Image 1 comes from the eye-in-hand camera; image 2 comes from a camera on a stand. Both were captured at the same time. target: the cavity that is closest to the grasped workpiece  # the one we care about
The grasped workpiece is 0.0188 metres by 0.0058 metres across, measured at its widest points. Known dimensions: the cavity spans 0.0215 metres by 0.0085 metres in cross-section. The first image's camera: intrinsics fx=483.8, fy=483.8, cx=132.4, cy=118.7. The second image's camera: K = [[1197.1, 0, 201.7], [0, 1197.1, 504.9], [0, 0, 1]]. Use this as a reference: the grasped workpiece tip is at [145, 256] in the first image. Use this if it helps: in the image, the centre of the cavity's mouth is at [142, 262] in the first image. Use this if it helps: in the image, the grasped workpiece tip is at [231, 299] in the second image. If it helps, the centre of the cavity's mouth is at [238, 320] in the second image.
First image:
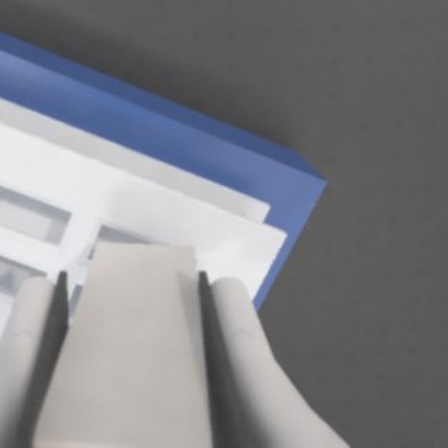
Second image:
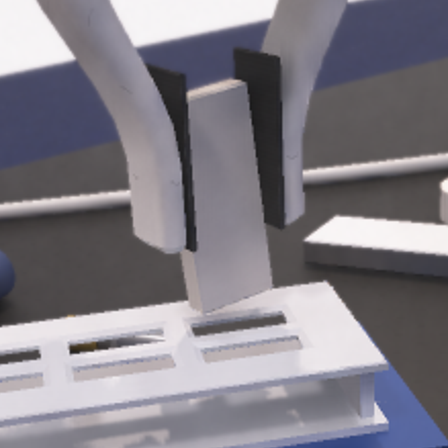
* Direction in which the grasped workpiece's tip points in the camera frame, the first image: [0.08, -0.21, 0.97]
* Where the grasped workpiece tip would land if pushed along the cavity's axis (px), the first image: [145, 246]
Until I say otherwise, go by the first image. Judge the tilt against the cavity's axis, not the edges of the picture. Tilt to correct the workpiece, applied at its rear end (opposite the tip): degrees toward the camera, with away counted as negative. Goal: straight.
-2°
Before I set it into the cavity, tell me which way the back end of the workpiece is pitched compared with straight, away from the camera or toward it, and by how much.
Toward the camera by 2°
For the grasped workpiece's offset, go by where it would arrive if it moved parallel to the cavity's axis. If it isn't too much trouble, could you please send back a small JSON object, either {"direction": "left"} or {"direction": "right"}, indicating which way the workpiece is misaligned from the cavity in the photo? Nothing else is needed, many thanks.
{"direction": "right"}
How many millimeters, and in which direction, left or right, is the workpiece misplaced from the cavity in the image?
0.7 mm, right
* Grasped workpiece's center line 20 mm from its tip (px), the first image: [138, 319]
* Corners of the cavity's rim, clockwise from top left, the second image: [189, 320], [281, 307], [289, 320], [194, 334]
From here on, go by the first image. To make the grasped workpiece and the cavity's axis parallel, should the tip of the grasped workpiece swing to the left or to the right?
Left
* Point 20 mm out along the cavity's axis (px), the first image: [142, 325]
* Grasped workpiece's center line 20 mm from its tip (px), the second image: [219, 213]
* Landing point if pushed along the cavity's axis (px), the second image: [233, 315]
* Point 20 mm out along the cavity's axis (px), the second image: [232, 234]
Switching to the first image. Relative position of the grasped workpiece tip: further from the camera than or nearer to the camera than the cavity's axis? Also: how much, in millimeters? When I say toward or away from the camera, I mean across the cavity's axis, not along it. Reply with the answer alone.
Nearer, 3.5 mm
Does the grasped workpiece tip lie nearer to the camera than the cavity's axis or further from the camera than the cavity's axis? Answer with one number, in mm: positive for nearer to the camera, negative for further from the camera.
3.5
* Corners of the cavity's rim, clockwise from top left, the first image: [101, 226], [198, 263], [182, 296], [86, 260]
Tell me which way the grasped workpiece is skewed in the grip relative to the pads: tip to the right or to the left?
Right
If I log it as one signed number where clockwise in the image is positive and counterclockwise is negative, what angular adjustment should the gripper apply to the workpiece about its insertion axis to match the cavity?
22°
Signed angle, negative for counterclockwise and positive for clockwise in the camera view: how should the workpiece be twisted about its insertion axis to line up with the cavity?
22°
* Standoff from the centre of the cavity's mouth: 3.8 mm
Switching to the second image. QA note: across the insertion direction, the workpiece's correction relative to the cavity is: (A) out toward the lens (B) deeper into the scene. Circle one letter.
A
